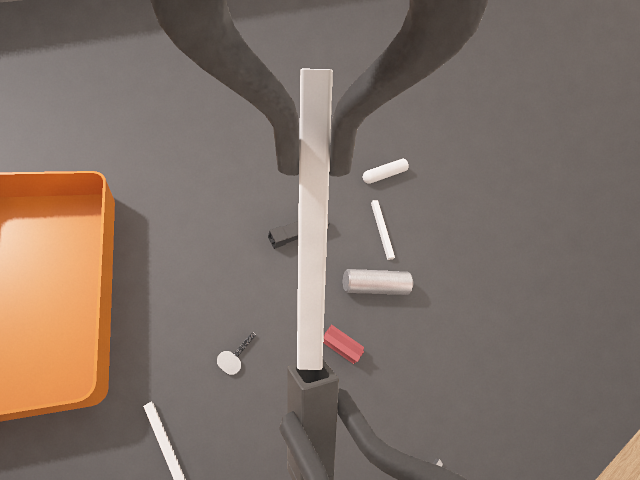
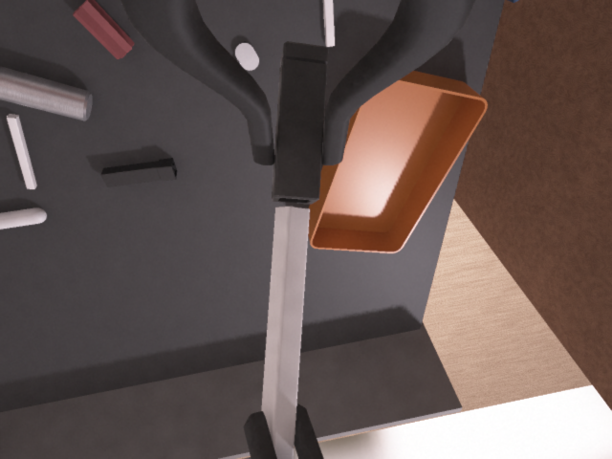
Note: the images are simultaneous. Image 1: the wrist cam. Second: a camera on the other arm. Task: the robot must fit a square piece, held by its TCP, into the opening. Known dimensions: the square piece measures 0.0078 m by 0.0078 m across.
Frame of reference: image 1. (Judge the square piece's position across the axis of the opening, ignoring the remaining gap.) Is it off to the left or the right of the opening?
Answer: left
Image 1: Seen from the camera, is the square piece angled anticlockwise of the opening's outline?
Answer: No
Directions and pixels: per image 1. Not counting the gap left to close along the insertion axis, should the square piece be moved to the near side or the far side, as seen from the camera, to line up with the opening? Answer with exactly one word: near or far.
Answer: near
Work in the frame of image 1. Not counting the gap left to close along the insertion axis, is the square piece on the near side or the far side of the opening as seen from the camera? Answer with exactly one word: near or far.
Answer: far
